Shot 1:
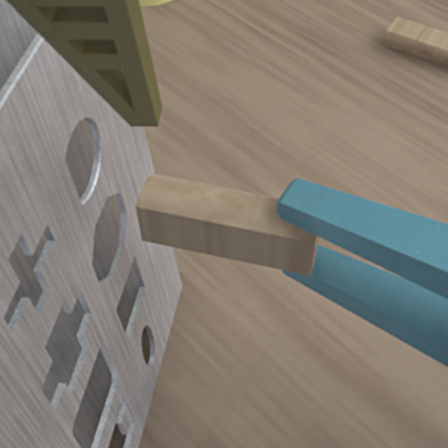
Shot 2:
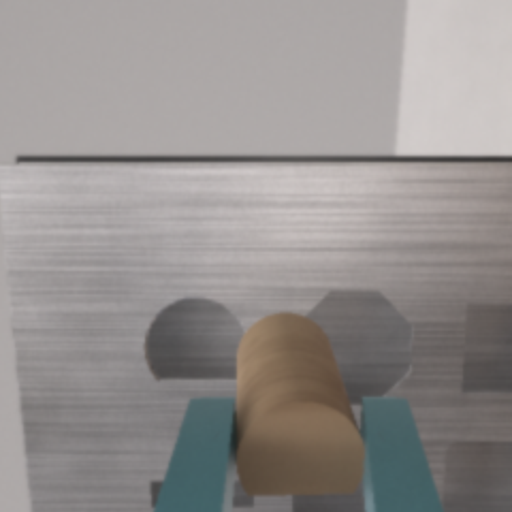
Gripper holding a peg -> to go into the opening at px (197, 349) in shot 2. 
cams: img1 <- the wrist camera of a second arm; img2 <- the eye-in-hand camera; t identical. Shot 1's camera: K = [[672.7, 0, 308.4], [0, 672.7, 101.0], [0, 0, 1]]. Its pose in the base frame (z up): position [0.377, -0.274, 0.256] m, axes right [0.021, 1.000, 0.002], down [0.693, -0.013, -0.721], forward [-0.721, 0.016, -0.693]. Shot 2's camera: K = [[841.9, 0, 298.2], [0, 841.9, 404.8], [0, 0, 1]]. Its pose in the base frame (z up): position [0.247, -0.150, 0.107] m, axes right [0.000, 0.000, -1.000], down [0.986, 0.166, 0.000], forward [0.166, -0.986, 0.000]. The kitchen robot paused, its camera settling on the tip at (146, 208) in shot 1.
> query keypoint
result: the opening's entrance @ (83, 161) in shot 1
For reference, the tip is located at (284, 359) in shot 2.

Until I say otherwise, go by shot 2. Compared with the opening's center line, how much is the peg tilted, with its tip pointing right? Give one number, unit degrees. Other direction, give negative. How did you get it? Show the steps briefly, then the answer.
Tip at (284, 359)
30 mm back along its center line: (294, 417)
If it were straight, that would be at (282, 402)
The difference has a component of 12.1 px right
At about 6.14 px/mm, that's 12.1 / 6.14 = 2.0 mm
Its tail end leans asin(2.0 / 30) = 4° that way, so its tip points left
Final answer: -4

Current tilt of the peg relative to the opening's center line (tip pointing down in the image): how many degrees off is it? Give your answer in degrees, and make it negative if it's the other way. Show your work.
Tip at (284, 359)
30 mm back along its center line: (294, 417)
If it were straight, that would be at (282, 402)
The difference has a component of 14.9 px down in the image
At about 5.86 px/mm, that's 14.9 / 5.86 = 2.5 mm
Its tail end leans asin(2.5 / 30) = 5° that way, so its tip points up in the image
Final answer: -5
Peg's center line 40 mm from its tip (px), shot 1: (291, 237)
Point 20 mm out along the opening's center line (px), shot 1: (162, 168)
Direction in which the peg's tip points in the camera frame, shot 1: [-0.98, -0.18, 0.09]
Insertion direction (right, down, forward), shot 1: [-0.99, -0.08, 0.08]
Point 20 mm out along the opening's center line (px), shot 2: (184, 373)
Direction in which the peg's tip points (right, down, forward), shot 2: [-0.07, -0.37, 0.93]
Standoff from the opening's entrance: 12.5 mm
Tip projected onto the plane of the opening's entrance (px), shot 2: (285, 344)
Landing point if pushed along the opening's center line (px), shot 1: (101, 204)

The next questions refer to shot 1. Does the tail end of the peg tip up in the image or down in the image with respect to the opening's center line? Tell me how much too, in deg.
Down, 6°

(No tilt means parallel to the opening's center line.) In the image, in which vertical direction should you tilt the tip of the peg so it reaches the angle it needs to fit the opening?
Down
